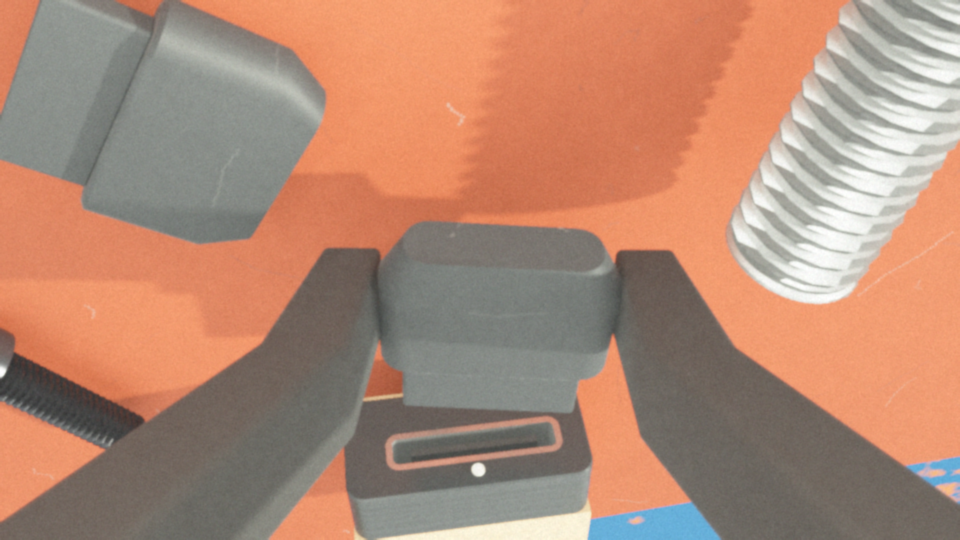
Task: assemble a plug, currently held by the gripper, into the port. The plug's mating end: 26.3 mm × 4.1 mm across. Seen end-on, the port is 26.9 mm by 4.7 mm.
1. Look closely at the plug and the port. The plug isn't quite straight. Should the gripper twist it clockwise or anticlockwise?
anticlockwise
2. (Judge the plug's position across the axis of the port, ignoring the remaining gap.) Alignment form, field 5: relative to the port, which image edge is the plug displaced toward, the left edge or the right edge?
Right edge
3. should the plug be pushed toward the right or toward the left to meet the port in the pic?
toward the left
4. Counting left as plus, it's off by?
-2.4 mm
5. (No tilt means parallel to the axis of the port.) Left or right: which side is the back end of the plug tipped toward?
Right
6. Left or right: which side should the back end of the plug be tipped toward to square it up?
Left
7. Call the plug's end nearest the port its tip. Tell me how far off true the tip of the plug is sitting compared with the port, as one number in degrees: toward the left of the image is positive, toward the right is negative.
4°
